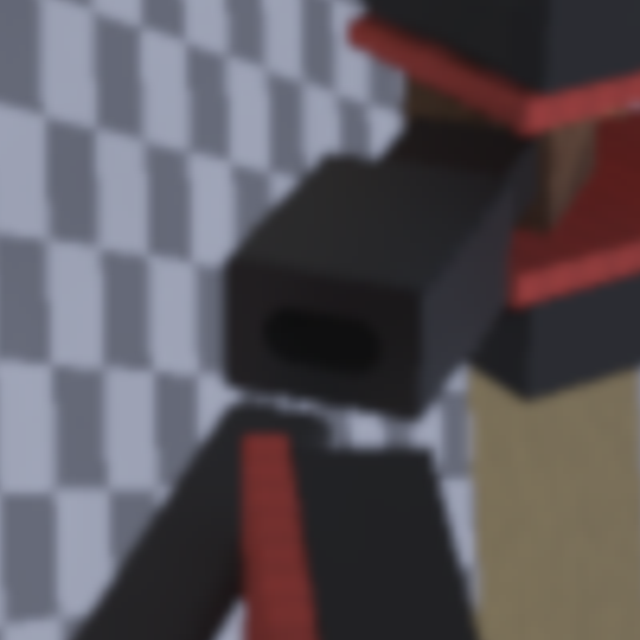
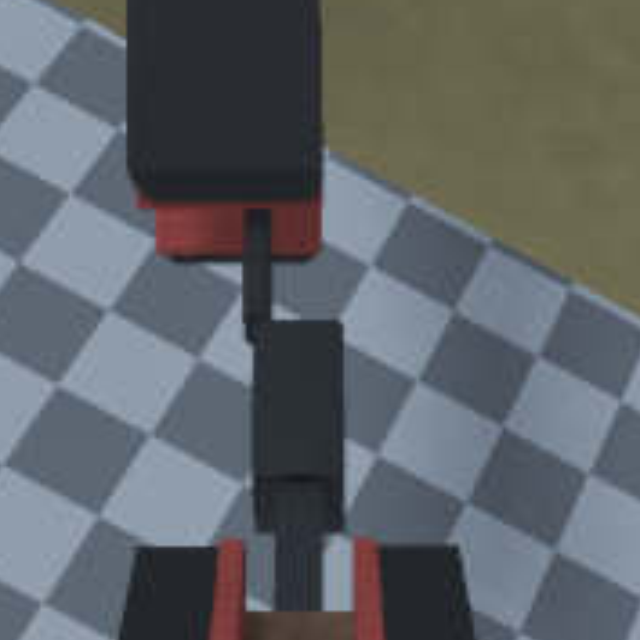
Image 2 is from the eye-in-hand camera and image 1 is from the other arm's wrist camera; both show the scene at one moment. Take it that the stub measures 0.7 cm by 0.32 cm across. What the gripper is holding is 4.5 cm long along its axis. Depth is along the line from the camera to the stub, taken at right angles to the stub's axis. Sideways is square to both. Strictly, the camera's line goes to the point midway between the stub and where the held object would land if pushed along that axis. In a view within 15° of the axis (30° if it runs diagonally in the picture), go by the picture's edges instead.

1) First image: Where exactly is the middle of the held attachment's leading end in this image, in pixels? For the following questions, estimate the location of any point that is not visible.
[321, 341]
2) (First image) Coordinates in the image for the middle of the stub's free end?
[276, 428]
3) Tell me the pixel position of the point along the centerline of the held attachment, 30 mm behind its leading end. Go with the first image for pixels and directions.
[465, 166]
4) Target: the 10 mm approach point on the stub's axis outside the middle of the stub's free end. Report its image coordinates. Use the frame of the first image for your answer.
[320, 356]
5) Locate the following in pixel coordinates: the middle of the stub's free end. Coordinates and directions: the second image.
[258, 330]
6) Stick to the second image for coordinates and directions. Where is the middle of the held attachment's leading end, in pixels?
[298, 353]
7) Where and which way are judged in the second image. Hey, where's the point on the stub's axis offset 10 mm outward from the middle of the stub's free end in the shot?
[258, 413]
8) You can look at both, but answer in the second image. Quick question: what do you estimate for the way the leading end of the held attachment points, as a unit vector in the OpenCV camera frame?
[-0.03, -0.87, 0.48]
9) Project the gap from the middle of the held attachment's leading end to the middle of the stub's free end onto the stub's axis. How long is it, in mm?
4 mm
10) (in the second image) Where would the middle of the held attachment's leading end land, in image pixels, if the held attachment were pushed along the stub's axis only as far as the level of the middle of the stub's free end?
[298, 322]
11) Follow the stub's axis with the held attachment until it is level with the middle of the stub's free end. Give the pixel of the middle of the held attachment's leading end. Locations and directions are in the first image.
[304, 367]
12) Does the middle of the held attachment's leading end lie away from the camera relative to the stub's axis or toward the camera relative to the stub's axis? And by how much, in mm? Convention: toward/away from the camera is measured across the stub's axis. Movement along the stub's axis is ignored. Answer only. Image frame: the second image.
Toward, 2 mm
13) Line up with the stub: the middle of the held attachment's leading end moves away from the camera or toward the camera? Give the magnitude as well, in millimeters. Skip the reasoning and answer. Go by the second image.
Away, 2 mm
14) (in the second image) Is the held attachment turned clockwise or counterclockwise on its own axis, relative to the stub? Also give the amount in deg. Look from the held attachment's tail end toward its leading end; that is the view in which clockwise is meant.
0 degrees
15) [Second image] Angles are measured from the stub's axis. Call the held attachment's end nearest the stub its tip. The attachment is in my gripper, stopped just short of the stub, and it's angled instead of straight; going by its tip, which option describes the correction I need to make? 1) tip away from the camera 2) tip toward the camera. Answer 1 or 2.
2
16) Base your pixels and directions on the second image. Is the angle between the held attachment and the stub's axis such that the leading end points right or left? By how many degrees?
Right, 1 degree
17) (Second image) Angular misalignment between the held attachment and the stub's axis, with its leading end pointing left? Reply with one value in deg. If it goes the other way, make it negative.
-1
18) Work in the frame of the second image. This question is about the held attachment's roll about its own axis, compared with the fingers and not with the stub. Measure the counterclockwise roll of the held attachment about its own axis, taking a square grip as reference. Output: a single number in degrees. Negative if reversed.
0
